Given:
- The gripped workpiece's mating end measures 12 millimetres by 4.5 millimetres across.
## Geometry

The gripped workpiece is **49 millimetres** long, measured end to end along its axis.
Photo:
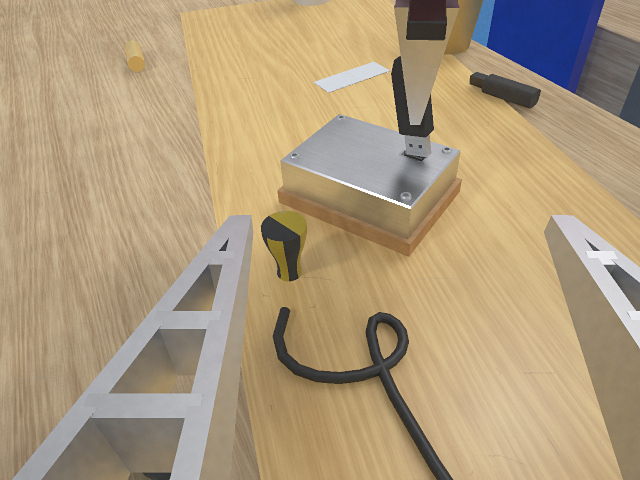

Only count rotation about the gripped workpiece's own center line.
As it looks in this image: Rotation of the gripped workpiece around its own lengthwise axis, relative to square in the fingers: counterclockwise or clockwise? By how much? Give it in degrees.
Clockwise, 27°
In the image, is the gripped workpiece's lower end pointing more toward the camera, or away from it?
Away
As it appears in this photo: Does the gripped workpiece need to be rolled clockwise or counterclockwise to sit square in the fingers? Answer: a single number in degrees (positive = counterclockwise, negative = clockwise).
27
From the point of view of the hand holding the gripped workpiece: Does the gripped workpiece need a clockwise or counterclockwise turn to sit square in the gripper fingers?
Counterclockwise
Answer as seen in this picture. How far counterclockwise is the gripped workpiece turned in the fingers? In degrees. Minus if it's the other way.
-27
